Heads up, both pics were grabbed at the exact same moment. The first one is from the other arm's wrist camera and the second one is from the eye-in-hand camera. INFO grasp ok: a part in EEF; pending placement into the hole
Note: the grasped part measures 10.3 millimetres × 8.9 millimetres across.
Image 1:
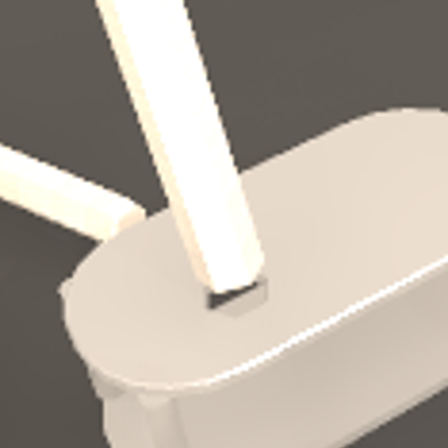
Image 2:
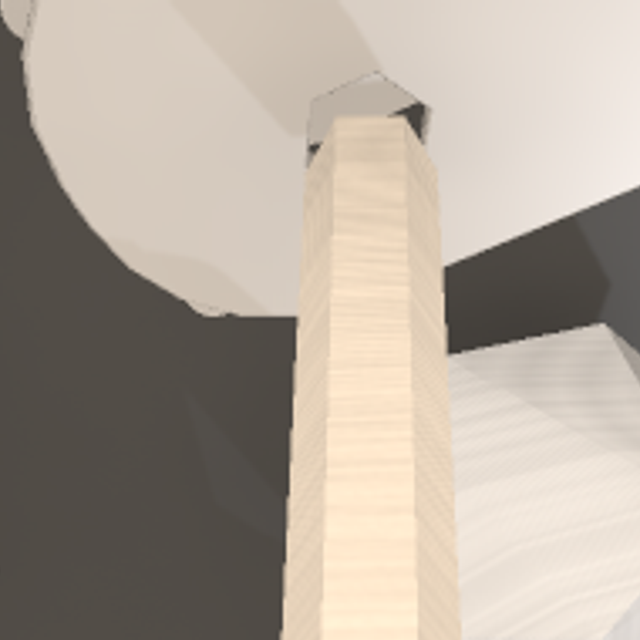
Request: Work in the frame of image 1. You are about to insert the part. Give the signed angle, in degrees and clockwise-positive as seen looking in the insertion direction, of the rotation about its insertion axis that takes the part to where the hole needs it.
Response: -22°
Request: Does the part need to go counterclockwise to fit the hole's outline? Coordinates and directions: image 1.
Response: Yes
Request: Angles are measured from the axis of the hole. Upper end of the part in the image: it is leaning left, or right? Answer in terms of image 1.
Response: left
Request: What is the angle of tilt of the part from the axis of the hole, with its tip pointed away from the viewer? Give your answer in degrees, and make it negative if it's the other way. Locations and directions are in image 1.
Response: -4
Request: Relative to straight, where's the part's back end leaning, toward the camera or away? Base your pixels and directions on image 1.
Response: It's leaning away from the camera.
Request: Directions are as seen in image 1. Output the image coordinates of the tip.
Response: [231, 273]
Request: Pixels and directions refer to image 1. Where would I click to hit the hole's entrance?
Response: [236, 292]
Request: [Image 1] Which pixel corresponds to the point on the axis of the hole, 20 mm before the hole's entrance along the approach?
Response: [212, 190]
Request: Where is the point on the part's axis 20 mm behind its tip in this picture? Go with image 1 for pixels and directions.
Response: [195, 166]
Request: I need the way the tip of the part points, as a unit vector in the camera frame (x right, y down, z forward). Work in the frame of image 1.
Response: [0.15, 0.73, 0.67]
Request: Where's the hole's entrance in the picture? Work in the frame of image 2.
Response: [367, 138]
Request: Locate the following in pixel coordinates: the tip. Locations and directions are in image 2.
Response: [371, 167]
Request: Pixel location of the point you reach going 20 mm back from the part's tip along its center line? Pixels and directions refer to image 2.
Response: [371, 321]
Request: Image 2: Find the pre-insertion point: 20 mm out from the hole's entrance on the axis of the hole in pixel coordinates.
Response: [388, 298]
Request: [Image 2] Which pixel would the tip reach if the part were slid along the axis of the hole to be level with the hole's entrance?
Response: [367, 138]
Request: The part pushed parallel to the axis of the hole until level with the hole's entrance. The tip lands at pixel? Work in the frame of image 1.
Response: [236, 292]
